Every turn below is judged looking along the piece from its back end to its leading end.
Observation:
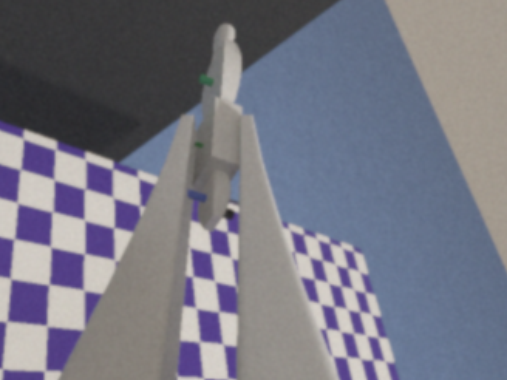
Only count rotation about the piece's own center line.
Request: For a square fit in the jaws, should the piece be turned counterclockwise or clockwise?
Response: Counterclockwise
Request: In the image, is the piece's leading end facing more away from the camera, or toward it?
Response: Away
